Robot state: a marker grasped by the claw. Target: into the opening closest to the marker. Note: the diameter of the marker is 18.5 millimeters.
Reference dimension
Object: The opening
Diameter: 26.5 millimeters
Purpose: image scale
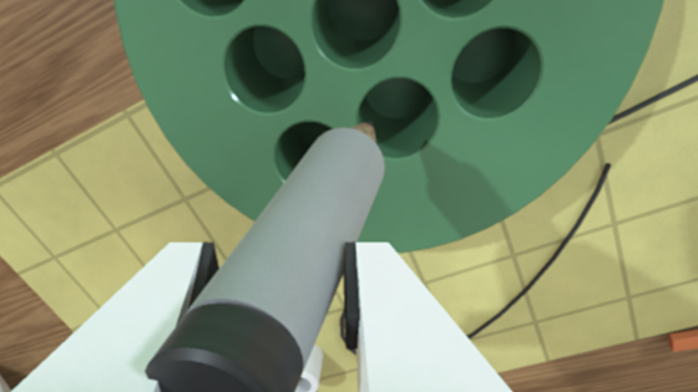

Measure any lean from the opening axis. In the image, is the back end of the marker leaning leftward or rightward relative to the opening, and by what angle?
Leftward, 8°

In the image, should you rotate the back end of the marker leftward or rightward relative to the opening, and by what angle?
Rightward, 8°

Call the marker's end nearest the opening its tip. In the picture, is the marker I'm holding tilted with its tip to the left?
No

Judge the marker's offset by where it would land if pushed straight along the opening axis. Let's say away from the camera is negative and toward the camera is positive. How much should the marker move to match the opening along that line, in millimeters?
-7.2 mm

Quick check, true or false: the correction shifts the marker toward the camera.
False

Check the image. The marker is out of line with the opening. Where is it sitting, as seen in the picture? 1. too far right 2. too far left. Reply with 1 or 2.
2

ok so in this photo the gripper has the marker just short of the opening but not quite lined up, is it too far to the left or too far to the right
too far to the left
